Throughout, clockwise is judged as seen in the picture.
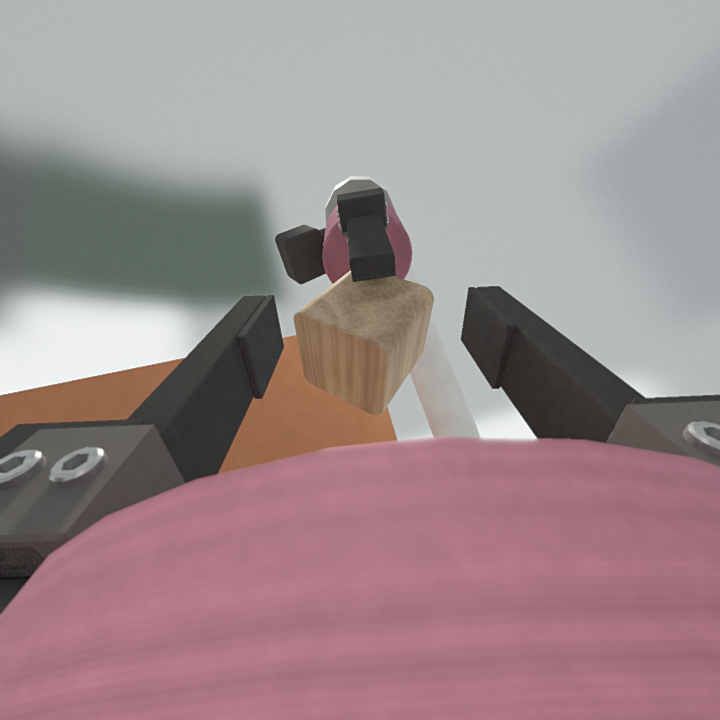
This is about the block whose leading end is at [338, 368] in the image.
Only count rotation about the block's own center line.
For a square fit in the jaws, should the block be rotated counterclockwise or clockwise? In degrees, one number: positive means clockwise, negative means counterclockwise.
-10.0
